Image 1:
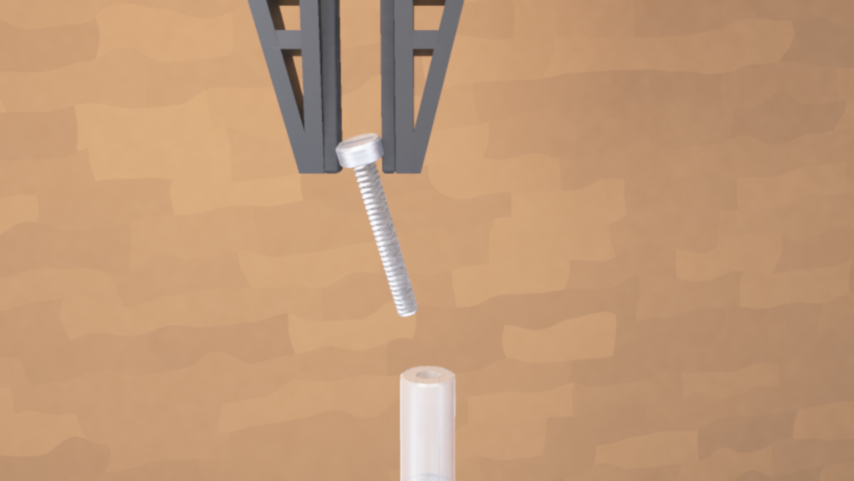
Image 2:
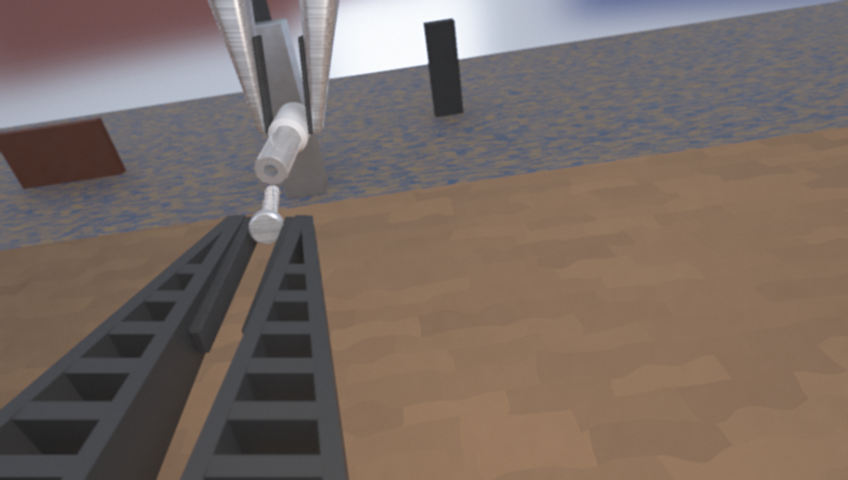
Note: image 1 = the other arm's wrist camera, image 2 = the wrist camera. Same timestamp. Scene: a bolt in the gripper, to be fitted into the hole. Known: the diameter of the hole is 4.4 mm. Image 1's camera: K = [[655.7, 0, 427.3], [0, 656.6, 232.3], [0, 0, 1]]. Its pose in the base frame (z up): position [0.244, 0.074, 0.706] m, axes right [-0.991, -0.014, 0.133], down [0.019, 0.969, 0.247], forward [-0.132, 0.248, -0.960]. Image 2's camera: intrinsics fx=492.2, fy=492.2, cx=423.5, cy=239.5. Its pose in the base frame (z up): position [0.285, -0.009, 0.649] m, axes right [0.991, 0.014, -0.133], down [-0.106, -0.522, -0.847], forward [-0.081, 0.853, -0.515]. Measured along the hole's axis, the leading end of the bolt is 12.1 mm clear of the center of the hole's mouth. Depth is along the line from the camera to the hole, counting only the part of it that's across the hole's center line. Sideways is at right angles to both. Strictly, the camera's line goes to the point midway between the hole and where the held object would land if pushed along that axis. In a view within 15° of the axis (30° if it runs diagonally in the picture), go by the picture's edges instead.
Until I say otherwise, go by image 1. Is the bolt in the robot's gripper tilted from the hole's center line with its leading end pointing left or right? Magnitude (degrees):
14° right
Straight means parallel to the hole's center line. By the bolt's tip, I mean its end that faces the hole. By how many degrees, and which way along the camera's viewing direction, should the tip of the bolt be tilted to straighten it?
16° toward the camera
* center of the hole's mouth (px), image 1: [427, 374]
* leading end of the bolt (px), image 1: [408, 311]
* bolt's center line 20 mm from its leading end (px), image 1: [378, 212]
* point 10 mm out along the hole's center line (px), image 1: [427, 322]
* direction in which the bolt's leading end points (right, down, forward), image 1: [0.24, 0.88, 0.41]
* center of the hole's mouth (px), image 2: [270, 171]
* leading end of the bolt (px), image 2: [272, 191]
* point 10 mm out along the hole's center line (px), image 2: [262, 188]
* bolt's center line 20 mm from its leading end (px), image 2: [269, 212]
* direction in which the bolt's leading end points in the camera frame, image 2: [-0.24, -0.35, 0.91]
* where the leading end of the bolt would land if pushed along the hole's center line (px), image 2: [282, 170]
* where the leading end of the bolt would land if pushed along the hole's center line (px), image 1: [408, 374]
